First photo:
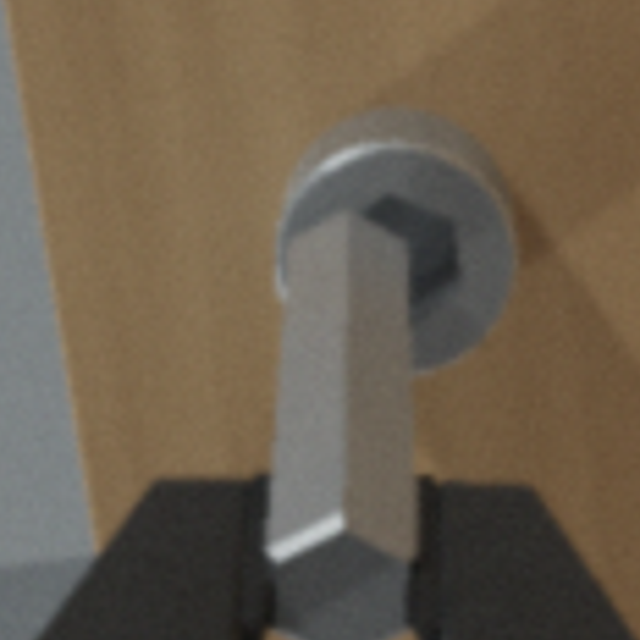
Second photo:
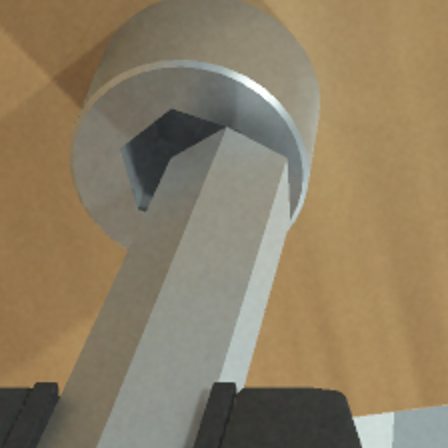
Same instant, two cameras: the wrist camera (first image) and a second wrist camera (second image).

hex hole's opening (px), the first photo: (396, 262)
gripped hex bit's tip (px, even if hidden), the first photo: (347, 270)
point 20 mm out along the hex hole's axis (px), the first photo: (394, 336)
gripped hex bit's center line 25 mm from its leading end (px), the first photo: (344, 408)
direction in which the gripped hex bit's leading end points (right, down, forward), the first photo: [-0.01, -0.40, 0.92]
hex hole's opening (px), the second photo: (188, 170)
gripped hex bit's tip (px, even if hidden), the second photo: (232, 186)
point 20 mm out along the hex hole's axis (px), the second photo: (149, 310)
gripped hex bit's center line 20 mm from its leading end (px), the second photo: (190, 300)
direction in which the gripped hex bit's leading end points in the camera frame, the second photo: [0.00, -0.41, 0.91]
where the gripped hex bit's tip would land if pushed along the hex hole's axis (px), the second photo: (235, 170)
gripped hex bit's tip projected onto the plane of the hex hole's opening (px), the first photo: (347, 261)
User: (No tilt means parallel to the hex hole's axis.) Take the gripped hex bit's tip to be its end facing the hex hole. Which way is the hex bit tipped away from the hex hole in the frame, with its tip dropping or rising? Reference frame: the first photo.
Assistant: rising
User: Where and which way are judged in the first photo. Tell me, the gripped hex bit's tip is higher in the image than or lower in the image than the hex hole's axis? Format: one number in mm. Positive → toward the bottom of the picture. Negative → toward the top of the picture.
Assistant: -0.1
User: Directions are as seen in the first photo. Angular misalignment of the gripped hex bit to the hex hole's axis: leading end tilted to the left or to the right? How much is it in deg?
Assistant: 1° left
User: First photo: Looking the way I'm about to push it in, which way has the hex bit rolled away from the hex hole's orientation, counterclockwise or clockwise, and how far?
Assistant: Clockwise, 9°.
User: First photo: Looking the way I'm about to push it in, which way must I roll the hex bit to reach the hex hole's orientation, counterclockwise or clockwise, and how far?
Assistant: Counterclockwise, 9°.
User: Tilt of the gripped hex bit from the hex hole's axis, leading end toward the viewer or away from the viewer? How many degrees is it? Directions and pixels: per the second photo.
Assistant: 6° away
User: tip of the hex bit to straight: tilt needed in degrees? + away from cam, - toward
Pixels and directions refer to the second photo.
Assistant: -6°
